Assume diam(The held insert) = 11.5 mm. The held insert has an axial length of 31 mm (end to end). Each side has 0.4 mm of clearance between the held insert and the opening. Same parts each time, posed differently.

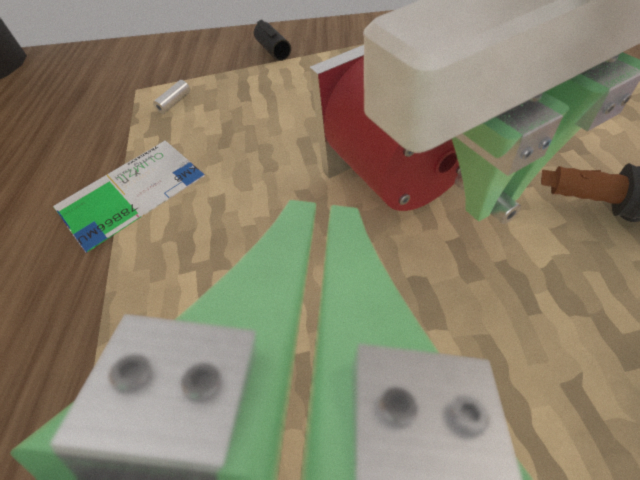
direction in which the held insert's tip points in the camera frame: [-0.50, -0.66, 0.55]
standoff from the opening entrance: 11 mm

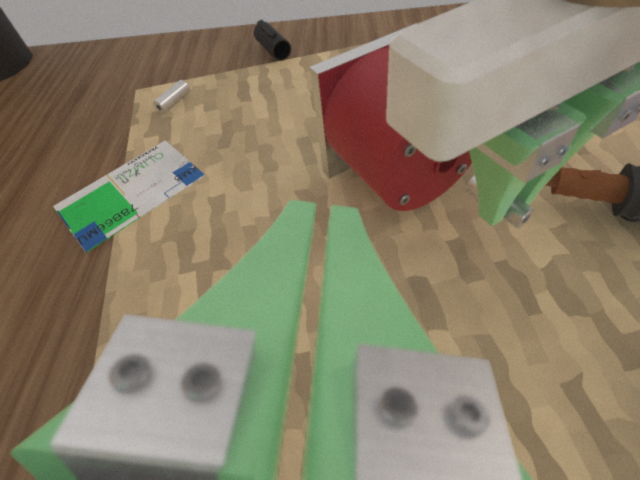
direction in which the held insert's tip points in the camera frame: [-0.59, -0.63, 0.51]
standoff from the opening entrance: 15 mm

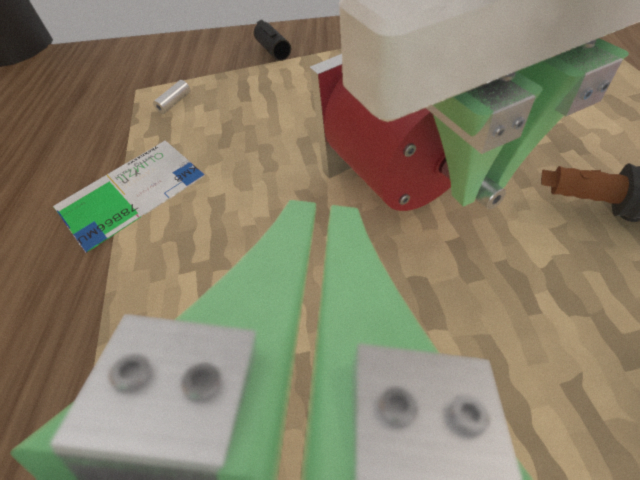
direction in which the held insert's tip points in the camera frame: [-0.49, -0.63, 0.60]
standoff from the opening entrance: 2 mm

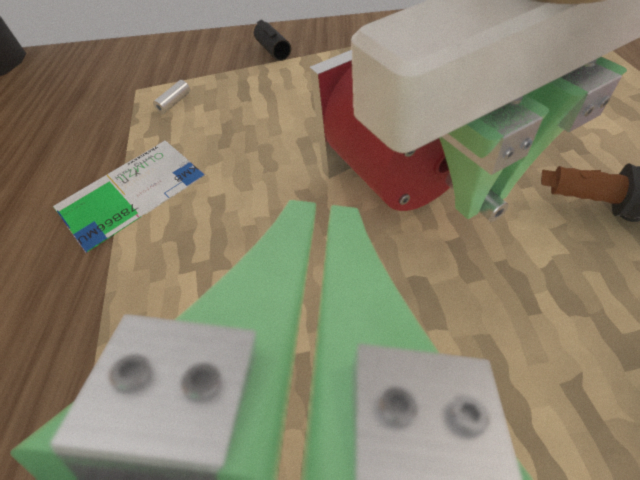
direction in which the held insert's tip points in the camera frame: [-0.50, -0.66, 0.55]
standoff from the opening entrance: 6 mm

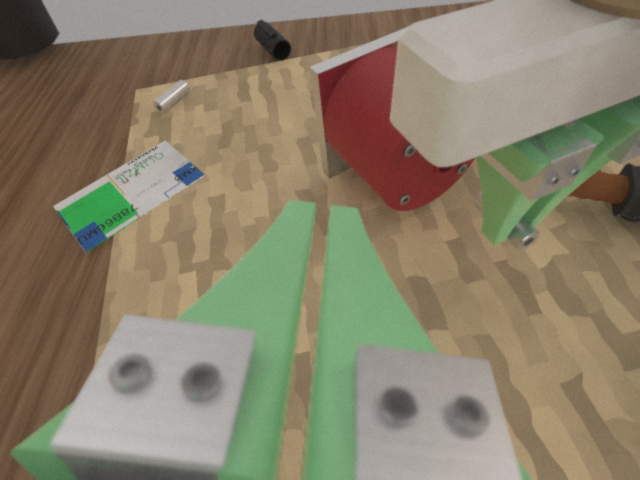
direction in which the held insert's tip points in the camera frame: [-0.41, -0.70, 0.58]
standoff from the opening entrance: 25 mm

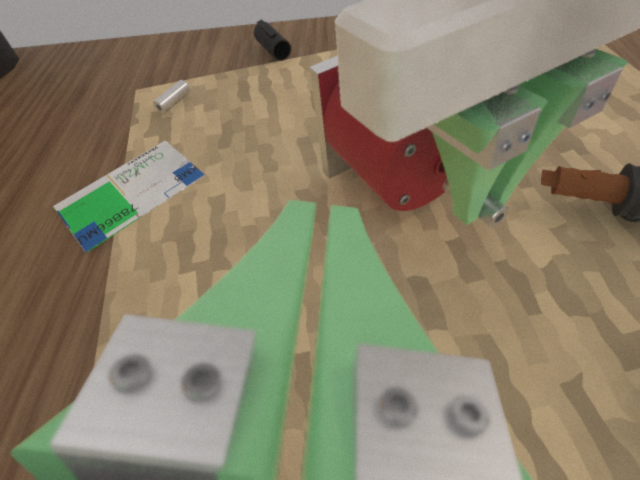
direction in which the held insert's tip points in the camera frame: [-0.50, -0.63, 0.60]
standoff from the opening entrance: 11 mm

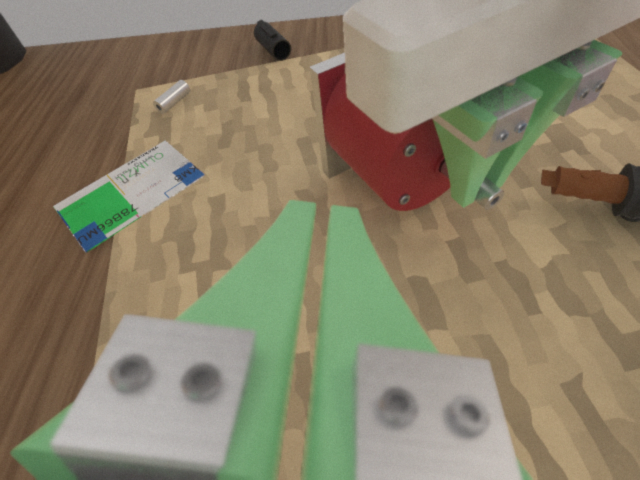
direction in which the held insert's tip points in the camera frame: [-0.50, -0.66, 0.56]
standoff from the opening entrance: 1 mm

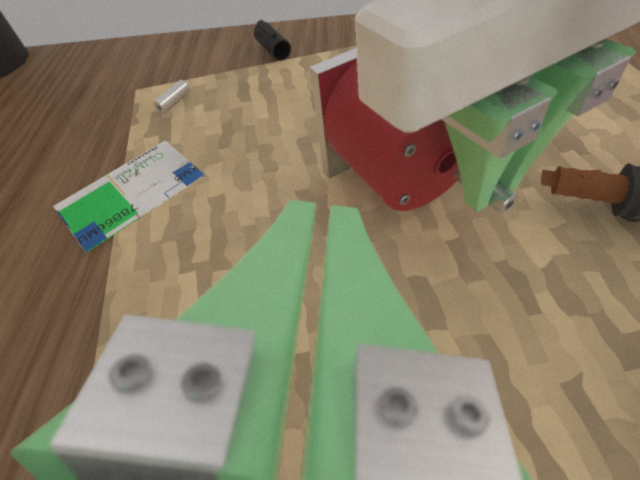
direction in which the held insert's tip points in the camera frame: [-0.53, -0.65, 0.55]
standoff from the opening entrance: 7 mm
